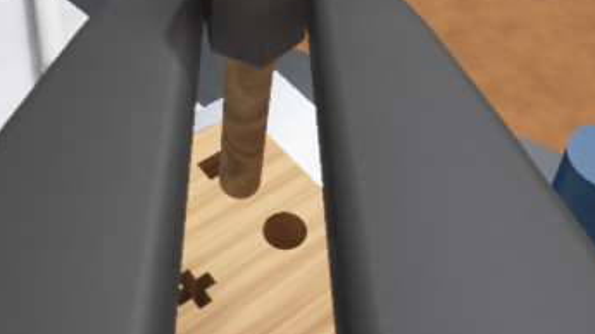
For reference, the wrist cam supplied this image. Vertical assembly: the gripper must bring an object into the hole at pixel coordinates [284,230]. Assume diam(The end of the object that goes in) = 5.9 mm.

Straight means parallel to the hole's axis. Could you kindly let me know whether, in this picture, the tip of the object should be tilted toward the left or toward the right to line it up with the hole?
The tip should be tilted toward the right.
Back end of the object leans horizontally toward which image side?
Right
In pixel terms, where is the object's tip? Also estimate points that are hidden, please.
(239, 179)
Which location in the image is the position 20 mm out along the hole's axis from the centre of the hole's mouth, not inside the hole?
(289, 140)
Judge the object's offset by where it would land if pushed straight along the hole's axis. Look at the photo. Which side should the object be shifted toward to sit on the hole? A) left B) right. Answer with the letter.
B
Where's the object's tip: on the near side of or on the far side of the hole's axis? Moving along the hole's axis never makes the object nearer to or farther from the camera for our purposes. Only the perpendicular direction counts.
near side
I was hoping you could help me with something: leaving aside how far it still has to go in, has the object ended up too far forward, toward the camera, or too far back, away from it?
forward
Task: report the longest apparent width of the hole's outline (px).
45
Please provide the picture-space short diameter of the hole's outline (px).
38
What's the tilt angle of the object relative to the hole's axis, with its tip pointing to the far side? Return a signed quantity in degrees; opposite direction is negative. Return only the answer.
13
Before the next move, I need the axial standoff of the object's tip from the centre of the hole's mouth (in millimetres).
17.5
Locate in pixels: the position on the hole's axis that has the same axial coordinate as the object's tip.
(288, 152)
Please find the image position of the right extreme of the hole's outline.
(307, 231)
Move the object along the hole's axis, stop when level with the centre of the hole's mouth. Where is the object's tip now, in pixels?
(239, 258)
